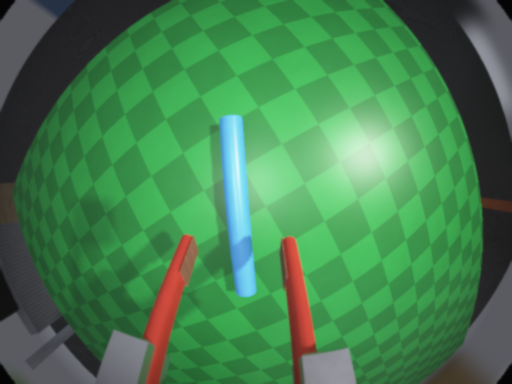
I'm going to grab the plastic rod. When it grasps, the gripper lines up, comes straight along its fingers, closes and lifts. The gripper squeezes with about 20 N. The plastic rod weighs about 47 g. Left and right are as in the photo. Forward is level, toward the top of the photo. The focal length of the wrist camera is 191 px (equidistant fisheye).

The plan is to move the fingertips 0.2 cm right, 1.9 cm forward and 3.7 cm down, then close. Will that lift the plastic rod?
Yes

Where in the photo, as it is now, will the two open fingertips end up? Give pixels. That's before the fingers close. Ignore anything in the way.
(209, 209) and (277, 209)

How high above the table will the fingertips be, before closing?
1.0 cm

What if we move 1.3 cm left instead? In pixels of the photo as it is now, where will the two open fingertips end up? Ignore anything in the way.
(179, 242) and (261, 245)

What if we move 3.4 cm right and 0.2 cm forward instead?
(243, 242) and (326, 241)

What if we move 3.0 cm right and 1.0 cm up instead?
(235, 250) and (325, 248)
